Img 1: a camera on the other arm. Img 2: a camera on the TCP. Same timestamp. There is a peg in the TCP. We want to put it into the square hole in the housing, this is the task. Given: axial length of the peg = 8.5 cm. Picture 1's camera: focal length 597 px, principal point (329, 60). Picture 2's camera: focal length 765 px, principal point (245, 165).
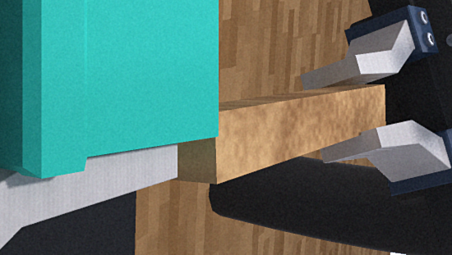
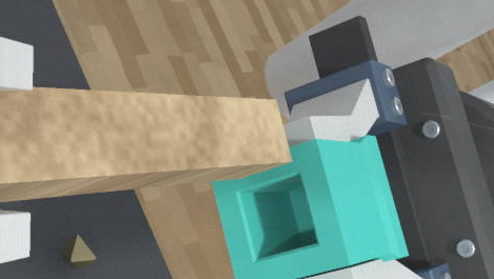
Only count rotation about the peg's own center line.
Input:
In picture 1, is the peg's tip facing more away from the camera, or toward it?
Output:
Toward
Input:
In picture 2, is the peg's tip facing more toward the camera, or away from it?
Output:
Away
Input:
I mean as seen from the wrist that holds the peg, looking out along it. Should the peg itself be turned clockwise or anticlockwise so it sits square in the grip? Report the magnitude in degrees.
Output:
16.7° clockwise
